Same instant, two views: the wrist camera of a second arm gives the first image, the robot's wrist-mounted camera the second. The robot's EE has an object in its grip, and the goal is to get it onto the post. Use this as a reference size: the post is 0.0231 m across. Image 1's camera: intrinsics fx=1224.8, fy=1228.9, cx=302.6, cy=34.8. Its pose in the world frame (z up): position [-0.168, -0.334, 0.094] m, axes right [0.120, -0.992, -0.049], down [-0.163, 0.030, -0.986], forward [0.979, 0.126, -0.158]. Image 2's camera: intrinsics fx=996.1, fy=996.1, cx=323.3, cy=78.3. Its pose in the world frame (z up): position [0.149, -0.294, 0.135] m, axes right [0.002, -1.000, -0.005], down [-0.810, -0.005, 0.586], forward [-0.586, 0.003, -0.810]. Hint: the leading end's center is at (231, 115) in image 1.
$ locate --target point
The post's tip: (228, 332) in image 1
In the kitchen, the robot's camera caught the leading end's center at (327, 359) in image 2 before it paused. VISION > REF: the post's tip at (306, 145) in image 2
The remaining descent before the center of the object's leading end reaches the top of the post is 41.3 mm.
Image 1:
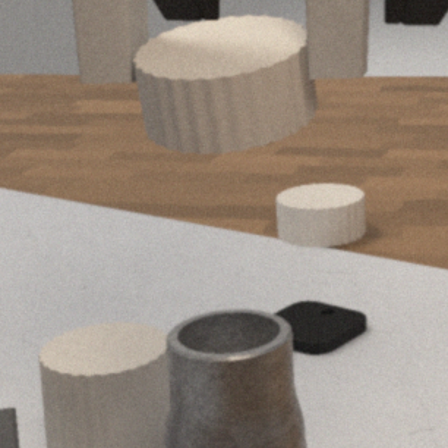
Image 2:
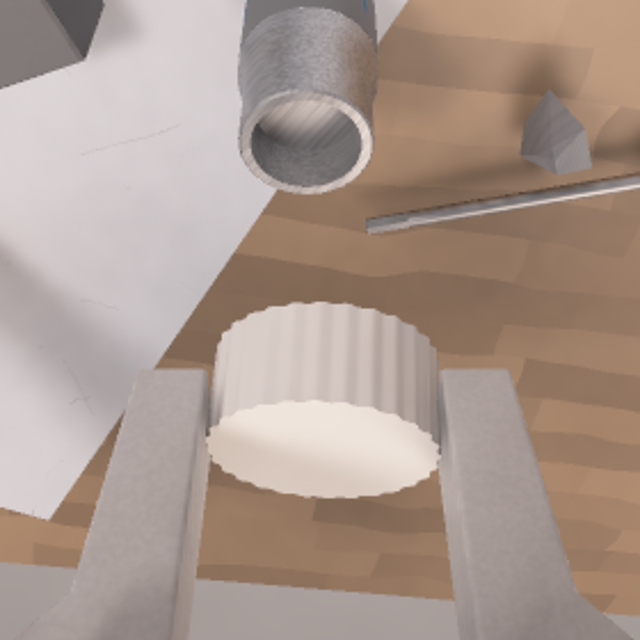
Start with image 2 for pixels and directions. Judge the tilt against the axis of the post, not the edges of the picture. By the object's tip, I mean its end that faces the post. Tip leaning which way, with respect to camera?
Toward the camera.
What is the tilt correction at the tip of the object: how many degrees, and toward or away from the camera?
11° away from the camera
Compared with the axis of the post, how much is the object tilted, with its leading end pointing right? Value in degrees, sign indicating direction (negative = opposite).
+3
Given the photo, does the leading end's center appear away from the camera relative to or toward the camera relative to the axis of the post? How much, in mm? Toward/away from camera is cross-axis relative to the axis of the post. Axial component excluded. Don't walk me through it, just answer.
away, 4 mm
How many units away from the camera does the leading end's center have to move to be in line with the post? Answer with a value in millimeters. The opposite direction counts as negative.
-4
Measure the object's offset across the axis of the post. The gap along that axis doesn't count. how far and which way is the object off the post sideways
4 mm right
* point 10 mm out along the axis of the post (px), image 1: (225, 280)
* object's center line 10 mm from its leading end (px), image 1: (223, 62)
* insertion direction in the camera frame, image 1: [0.05, 0.99, 0.16]
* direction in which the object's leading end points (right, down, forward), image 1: [0.12, 0.93, 0.34]
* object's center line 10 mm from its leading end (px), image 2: (323, 429)
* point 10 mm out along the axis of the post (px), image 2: (305, 185)
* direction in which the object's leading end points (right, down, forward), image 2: [0.05, -0.73, 0.68]
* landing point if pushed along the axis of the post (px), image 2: (327, 162)
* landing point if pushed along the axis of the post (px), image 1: (245, 340)
